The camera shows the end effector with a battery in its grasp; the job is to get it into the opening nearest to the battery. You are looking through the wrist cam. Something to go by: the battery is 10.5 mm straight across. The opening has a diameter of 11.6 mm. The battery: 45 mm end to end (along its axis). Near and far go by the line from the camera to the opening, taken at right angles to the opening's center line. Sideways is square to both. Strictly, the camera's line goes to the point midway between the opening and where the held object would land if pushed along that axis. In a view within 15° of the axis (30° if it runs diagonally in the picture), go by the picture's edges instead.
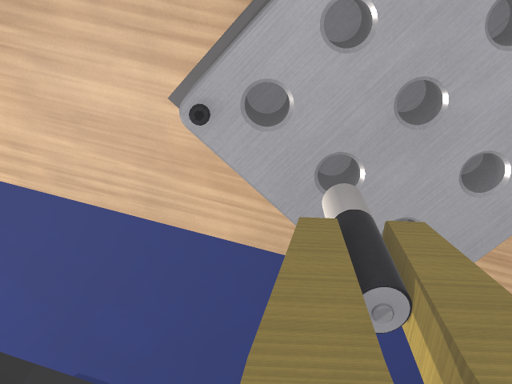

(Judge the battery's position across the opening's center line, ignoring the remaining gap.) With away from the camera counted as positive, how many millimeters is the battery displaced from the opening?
3.2 mm

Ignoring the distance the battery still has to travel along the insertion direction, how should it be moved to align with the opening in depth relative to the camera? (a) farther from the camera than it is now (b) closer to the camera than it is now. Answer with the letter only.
b

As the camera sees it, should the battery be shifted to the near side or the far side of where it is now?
the near side

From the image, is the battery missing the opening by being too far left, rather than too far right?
Yes

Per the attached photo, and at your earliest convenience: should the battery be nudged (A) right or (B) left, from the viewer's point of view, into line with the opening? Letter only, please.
A
